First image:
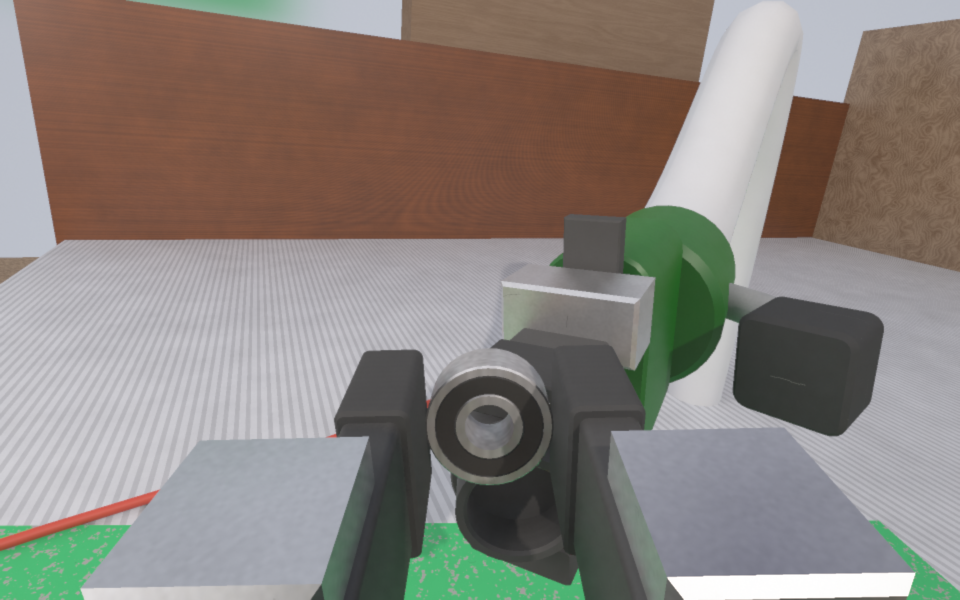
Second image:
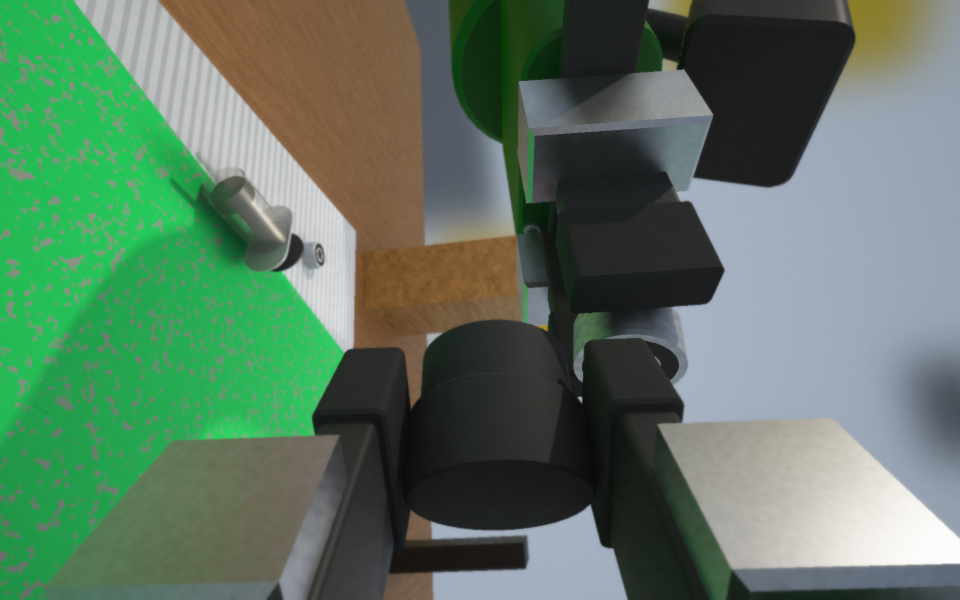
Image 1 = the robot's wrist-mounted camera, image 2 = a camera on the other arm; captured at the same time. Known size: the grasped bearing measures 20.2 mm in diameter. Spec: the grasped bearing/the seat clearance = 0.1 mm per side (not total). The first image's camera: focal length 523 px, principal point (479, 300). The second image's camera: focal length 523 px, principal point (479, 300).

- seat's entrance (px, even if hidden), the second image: (494, 363)
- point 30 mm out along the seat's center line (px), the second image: (489, 244)

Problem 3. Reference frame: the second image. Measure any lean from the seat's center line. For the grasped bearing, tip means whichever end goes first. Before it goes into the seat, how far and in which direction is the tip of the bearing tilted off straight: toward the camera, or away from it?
2° toward the camera

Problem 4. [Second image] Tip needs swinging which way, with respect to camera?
Away from the camera.
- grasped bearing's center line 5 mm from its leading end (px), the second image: (627, 345)
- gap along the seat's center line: 1.5 mm
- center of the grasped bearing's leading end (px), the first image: (489, 403)
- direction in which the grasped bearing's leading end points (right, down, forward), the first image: [0.02, -0.21, 0.98]
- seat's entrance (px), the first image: (519, 512)
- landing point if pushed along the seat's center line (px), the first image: (489, 399)
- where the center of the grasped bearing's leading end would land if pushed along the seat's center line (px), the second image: (630, 374)

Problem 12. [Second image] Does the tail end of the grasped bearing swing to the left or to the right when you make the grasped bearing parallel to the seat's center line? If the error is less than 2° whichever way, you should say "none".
left

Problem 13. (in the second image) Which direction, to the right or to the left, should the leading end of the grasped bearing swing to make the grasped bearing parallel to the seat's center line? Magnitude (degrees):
7° right
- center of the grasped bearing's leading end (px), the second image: (629, 367)
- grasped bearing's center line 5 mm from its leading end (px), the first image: (489, 415)

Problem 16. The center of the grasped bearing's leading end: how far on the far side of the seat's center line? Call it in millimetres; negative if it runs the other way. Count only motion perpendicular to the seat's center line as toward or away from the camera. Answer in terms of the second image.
+9.0
